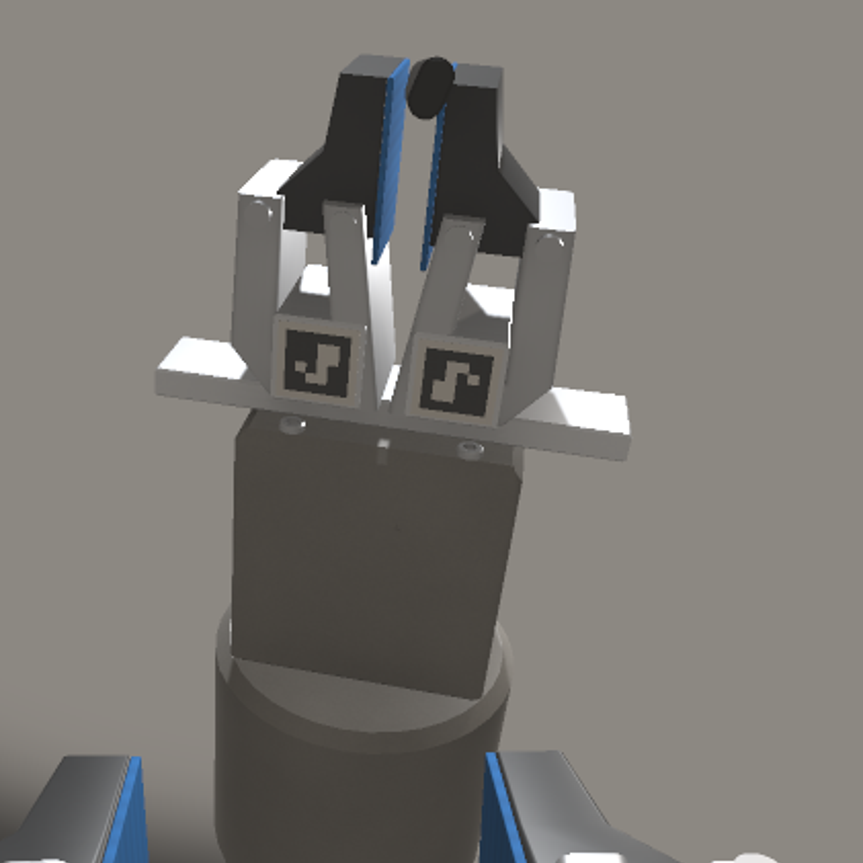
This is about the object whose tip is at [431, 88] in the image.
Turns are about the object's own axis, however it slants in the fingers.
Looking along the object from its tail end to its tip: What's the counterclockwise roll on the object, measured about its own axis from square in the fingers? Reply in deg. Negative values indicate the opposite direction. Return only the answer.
18

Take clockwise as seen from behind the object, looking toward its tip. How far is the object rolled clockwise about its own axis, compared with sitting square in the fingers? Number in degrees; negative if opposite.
-18

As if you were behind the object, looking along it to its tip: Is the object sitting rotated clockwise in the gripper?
No
